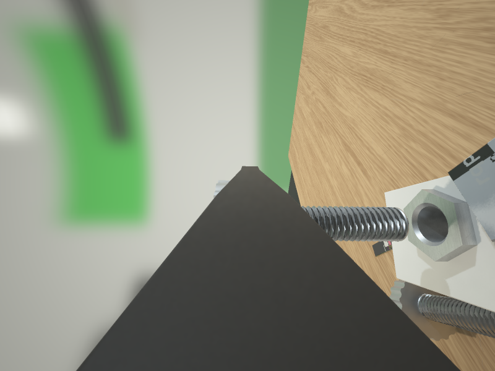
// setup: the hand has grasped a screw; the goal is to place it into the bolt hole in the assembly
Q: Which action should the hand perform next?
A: It's lined up and straight, so guide it straight in.
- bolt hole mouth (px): (428, 224)
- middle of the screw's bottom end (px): (397, 224)
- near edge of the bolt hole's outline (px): (444, 224)
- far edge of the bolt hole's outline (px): (414, 224)
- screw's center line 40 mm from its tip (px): (327, 223)
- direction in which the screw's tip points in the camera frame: [1.00, 0.01, 0.01]
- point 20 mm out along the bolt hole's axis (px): (393, 224)

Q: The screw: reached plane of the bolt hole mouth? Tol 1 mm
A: no
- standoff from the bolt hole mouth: 17.8 mm
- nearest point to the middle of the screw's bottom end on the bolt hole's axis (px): (397, 224)
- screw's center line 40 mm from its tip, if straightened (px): (327, 224)
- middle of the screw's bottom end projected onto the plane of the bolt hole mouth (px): (428, 223)
